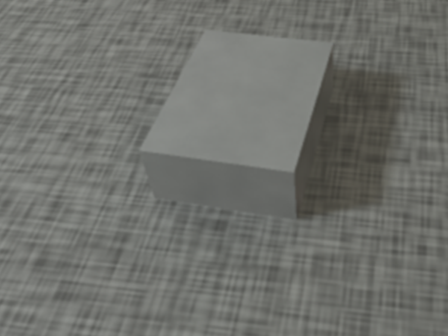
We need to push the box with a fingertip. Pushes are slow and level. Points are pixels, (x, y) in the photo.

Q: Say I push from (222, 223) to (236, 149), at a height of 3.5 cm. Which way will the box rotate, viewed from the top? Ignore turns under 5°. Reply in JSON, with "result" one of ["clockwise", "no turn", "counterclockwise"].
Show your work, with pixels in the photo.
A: In the photo, it goes mostly up.
The center of mass is at (247, 117). Projected to the push's height, it's at (245, 101).
The push's line passes through the center of mass.
Pushing up, through the center of mass, slides it with almost no turn.
Answer: {"result": "no turn"}
